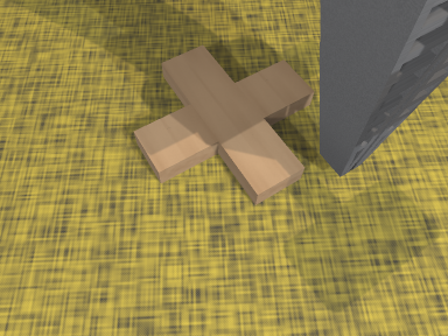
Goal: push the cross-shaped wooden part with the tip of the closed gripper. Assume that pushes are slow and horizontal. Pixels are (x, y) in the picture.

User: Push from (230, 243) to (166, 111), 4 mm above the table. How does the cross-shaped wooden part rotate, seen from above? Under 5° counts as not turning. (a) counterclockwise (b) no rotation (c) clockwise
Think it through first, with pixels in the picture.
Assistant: In the picture, it goes mostly up.
The center of mass is at (226, 117).
The push's line passes left of the center of mass.
Pushing up, left of the center of mass, turns it clockwise.
Answer: c
